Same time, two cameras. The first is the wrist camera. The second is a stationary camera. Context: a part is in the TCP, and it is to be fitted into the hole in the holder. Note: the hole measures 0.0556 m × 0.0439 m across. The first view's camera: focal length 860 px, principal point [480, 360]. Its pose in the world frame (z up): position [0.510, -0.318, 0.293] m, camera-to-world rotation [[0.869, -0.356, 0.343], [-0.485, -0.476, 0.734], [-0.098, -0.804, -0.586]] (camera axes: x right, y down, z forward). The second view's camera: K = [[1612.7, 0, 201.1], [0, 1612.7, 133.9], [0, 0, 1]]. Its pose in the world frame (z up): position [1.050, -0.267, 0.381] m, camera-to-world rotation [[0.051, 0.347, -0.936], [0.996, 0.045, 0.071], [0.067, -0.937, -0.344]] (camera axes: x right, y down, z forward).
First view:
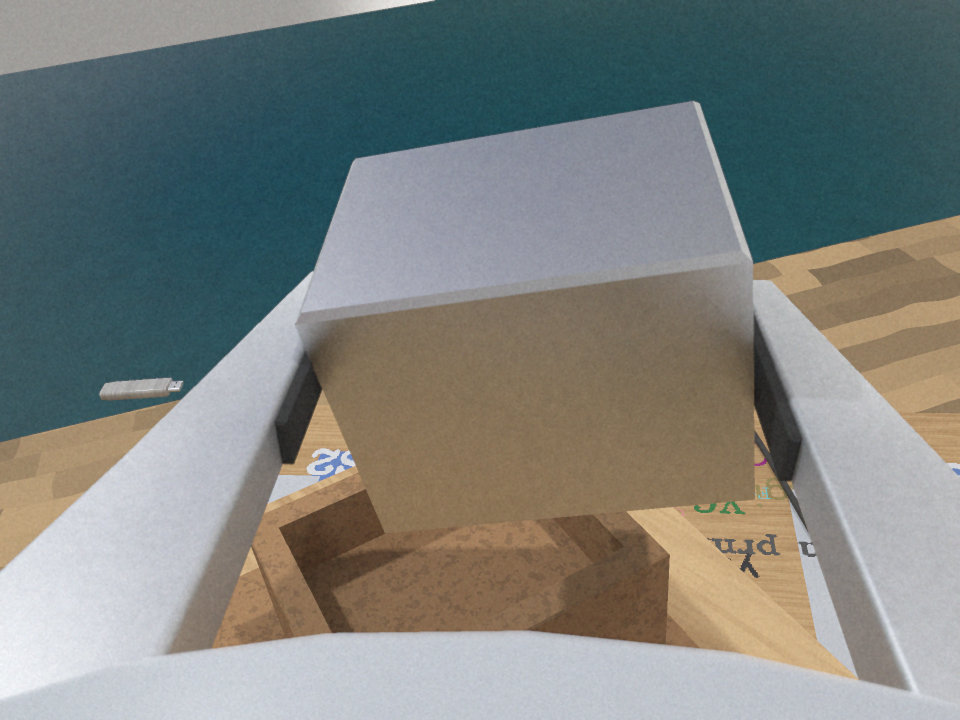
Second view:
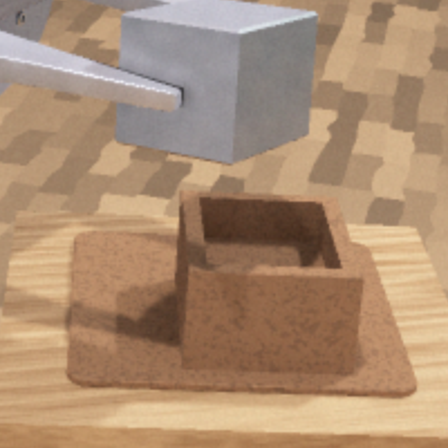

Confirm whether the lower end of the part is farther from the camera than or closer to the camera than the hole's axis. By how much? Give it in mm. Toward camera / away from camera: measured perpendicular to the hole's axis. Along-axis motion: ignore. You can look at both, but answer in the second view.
17.7 mm closer
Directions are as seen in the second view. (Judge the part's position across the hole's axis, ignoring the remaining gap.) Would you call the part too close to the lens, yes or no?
Yes
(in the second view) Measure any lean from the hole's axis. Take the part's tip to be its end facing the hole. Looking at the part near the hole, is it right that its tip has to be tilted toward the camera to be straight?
No
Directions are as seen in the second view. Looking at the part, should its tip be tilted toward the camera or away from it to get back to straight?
away
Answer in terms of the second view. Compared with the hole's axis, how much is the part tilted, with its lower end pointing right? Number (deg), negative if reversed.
1
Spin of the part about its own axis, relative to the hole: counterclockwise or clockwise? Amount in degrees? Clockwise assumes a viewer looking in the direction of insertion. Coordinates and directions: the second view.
33° clockwise
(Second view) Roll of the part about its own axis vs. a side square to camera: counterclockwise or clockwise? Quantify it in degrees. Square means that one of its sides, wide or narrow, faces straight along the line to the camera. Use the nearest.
28° clockwise
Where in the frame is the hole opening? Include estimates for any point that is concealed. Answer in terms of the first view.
[444, 536]
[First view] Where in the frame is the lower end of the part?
[561, 420]
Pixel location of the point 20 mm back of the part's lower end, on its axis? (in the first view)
[541, 324]
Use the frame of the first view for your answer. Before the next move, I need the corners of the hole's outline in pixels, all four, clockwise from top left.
[278, 527], [508, 425], [624, 546], [359, 687]
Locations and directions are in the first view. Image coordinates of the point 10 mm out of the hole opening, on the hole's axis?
[438, 501]
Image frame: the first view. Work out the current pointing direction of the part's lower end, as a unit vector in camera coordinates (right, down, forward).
[0.20, 0.75, 0.62]
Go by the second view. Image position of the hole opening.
[267, 231]
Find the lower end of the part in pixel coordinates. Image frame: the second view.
[214, 140]
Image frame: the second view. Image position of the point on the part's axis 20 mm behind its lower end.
[218, 79]
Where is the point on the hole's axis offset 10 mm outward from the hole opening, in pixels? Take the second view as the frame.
[269, 204]
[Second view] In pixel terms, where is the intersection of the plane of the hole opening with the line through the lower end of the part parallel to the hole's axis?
[206, 247]
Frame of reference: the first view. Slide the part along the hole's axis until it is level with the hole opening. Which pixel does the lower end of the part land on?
[570, 573]
